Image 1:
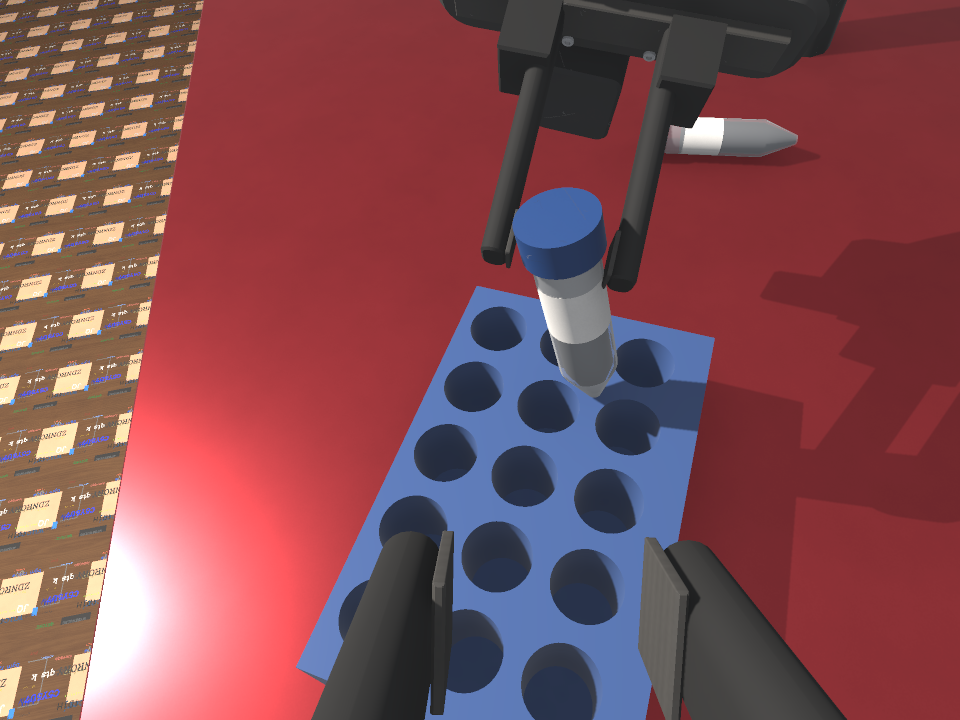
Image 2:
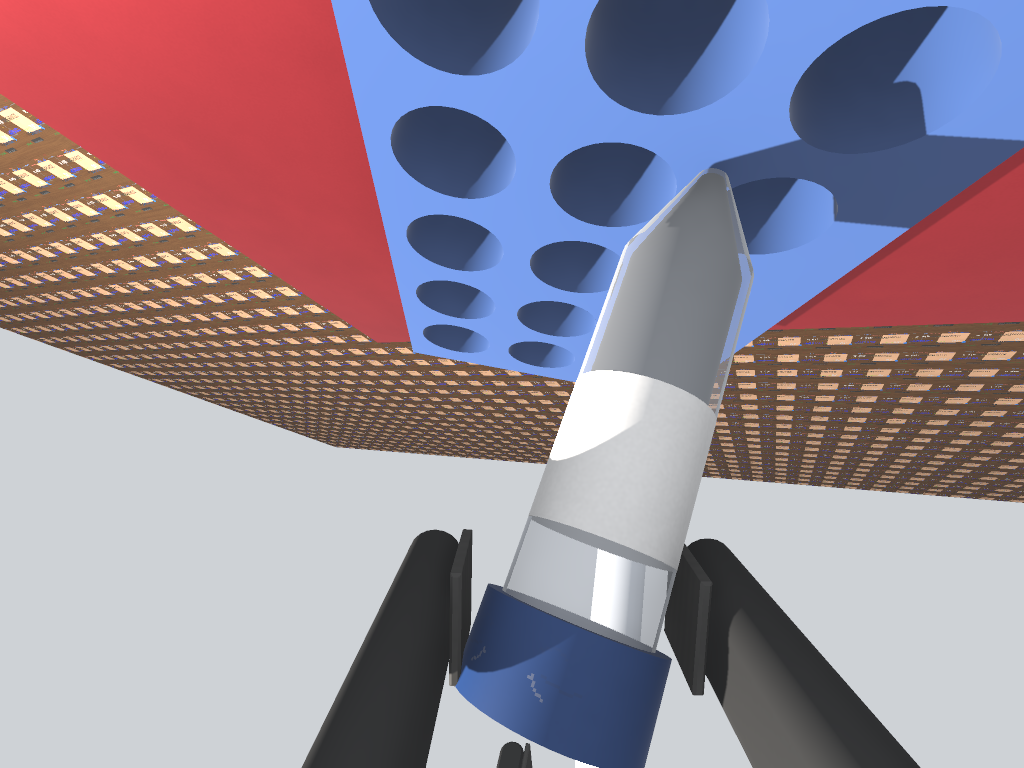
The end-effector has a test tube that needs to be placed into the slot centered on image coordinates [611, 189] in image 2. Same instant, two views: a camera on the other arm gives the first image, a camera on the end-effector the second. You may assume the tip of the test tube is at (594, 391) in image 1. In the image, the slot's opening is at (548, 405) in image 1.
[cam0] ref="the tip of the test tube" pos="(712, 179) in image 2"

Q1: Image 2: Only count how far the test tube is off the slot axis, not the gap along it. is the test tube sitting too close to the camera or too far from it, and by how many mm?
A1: too close to the camera, 6.2 mm

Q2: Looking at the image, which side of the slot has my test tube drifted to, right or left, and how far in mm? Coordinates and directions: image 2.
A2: Right, 21.5 mm

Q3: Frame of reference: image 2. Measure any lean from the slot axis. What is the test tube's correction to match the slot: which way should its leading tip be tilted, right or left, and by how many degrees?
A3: Left, 11 degrees

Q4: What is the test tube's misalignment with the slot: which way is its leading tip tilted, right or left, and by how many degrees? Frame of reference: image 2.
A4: Right, 11 degrees
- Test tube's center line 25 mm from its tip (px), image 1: (587, 359)
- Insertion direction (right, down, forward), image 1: [0.07, 0.58, 0.81]
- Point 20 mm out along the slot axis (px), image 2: (602, 263)
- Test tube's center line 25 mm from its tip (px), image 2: (682, 278)
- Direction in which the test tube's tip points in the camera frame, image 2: [0.35, -0.89, 0.29]
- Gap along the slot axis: 2.5 mm
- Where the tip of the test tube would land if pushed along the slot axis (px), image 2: (713, 169)
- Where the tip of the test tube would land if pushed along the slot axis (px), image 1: (594, 394)
